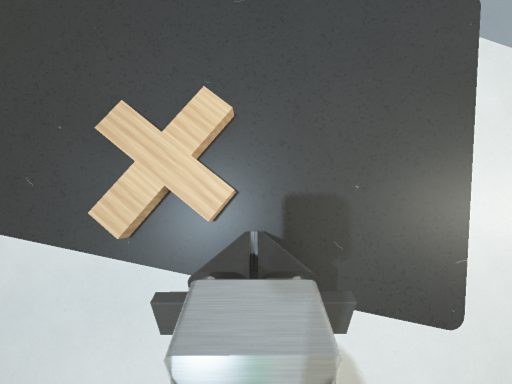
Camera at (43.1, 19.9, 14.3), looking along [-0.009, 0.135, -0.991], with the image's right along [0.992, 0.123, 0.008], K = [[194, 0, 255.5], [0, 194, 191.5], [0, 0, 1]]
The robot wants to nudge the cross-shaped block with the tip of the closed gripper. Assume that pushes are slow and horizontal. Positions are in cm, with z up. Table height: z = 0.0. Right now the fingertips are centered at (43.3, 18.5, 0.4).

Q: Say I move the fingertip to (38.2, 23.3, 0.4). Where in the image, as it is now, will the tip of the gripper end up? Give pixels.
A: (193, 163)

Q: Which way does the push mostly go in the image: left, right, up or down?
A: up

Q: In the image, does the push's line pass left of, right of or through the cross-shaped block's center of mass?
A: Right of it

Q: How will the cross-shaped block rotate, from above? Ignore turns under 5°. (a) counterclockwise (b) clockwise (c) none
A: a
